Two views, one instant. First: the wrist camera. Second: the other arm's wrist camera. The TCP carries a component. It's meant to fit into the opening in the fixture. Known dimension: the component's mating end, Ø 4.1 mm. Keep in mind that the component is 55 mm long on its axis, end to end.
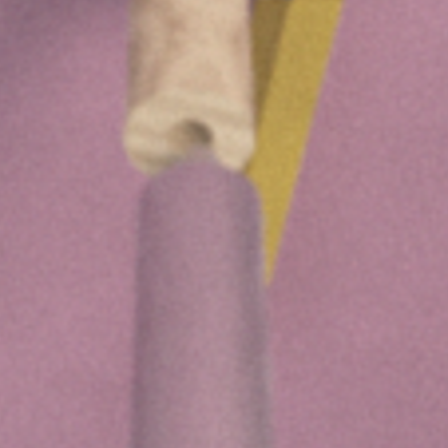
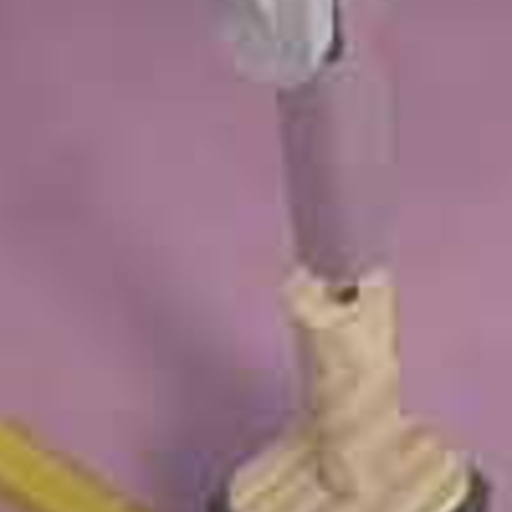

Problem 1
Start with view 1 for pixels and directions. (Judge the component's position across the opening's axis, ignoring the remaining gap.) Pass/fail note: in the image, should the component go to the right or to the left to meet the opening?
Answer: To the left

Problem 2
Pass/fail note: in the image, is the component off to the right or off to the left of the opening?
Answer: Off to the right

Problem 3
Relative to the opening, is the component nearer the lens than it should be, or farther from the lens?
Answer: Nearer
